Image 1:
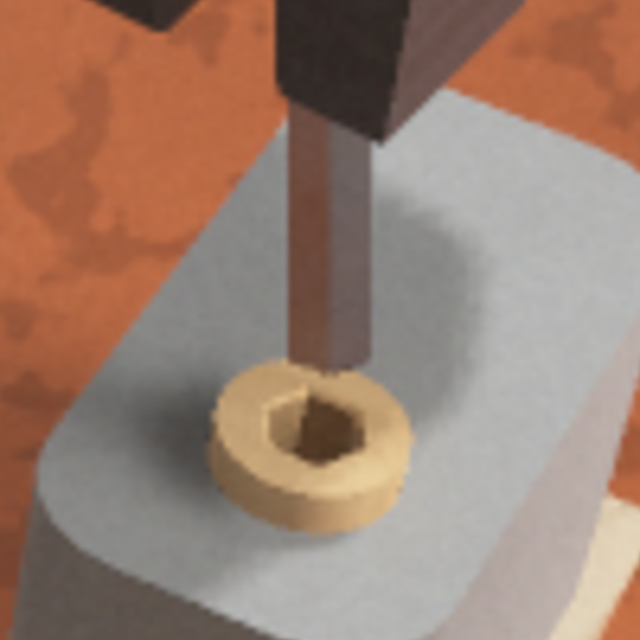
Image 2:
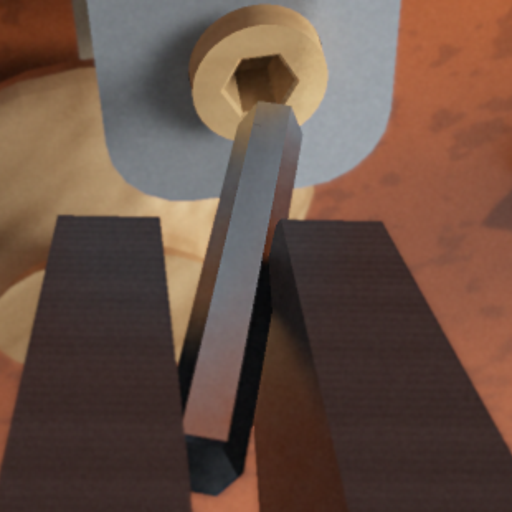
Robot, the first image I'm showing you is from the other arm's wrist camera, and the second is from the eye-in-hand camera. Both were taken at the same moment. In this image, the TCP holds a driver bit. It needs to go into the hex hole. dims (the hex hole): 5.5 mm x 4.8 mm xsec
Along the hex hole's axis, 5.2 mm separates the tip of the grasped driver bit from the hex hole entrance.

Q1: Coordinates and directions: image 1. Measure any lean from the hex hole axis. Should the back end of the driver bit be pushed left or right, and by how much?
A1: Right, 11°
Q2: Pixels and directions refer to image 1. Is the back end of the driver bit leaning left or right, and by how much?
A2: Left, 11°
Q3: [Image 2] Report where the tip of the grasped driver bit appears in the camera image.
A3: (270, 127)
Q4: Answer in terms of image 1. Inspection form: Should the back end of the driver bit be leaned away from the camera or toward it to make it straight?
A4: The back end should be leaned 12° toward the camera.
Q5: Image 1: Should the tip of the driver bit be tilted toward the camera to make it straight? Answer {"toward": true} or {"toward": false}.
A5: {"toward": false}
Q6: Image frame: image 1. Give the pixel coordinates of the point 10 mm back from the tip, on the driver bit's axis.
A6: (330, 181)
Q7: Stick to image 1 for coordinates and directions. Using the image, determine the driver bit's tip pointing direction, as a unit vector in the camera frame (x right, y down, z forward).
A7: [0.02, 0.85, 0.53]
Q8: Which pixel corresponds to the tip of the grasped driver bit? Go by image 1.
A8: (330, 355)
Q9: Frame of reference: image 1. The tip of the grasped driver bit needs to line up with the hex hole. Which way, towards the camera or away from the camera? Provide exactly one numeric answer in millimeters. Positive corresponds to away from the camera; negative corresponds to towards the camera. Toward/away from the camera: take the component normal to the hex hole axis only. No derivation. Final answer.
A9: 0.1
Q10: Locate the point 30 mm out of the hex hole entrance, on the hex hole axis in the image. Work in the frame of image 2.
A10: (324, 368)
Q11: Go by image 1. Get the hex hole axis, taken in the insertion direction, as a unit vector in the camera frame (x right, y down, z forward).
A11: [-0.13, 0.69, 0.71]
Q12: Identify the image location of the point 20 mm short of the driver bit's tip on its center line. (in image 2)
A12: (238, 279)
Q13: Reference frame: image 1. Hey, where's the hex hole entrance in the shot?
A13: (313, 426)
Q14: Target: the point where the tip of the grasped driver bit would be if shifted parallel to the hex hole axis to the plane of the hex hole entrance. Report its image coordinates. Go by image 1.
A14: (314, 428)
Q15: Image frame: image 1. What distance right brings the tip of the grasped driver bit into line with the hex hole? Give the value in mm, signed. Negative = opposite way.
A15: -0.1
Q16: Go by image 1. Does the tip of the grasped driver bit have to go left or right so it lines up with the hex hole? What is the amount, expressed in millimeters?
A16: 0.1 mm left
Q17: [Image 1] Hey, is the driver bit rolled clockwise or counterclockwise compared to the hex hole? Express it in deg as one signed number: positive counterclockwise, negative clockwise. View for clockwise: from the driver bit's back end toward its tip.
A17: -9
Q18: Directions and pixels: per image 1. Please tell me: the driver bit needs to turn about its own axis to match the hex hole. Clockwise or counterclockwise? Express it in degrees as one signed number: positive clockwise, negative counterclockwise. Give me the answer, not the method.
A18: -9
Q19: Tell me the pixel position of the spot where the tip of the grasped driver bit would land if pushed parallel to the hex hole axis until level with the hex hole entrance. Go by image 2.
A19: (261, 86)
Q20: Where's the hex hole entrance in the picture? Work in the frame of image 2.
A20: (260, 86)
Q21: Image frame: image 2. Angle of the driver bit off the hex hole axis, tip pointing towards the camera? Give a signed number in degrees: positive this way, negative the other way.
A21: -11
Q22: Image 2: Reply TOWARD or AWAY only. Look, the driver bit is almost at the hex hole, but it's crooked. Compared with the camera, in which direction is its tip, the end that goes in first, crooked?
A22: AWAY
